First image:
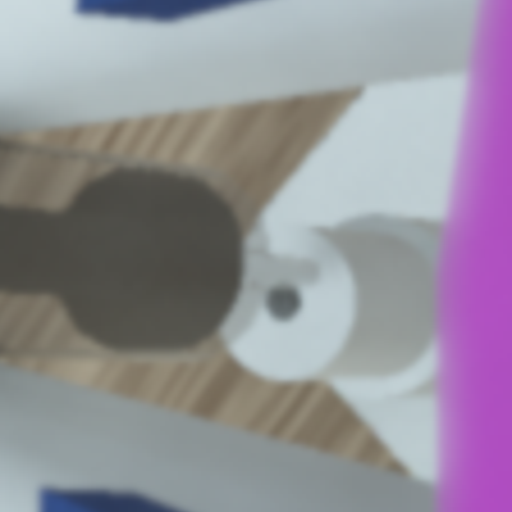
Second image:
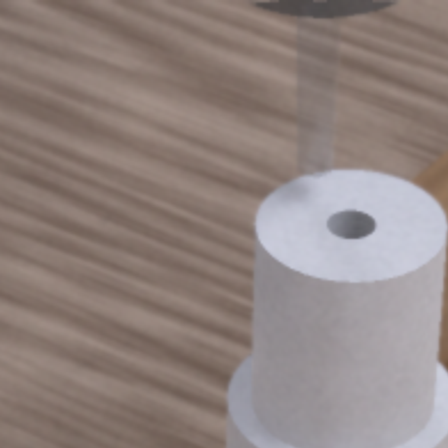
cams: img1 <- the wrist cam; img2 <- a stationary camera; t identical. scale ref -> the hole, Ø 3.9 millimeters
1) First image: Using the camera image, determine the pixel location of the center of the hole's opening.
(283, 301)
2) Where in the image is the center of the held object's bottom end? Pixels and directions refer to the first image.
(307, 273)
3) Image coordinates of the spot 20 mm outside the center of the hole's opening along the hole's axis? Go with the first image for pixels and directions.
(165, 296)
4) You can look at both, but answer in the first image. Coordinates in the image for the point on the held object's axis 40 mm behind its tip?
(36, 251)
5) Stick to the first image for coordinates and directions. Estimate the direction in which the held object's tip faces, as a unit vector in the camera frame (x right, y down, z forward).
[0.71, 0.04, 0.70]
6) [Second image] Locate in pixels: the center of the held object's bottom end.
(314, 167)
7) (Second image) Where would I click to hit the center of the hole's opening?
(351, 224)
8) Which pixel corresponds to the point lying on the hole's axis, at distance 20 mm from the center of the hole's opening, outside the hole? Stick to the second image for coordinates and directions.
(362, 6)
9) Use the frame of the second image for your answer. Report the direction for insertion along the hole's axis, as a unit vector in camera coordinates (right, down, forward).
[0.03, 0.74, 0.67]
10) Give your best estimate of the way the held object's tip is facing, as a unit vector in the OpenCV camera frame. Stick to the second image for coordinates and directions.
[0.04, 0.72, 0.69]
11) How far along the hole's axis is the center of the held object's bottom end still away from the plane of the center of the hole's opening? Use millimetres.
2.8 mm
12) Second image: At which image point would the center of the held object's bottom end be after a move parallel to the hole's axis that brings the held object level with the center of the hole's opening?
(313, 195)
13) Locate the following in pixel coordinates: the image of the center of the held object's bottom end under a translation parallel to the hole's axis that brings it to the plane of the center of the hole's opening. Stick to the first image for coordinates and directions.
(322, 274)
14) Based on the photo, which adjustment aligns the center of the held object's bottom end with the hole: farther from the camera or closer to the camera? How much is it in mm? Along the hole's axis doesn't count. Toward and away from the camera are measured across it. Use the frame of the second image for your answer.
Closer, 3.8 mm
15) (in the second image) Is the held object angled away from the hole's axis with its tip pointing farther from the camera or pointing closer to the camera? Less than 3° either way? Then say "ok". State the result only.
ok
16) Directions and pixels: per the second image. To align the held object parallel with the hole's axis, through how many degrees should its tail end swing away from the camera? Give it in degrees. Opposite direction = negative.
2
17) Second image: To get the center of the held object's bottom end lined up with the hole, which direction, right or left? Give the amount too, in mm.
Right, 3.1 mm
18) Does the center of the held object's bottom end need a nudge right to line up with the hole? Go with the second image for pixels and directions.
Yes
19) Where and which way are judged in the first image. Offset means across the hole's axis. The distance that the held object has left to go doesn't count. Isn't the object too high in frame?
Yes
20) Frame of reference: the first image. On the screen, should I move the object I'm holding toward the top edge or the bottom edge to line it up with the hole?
bottom
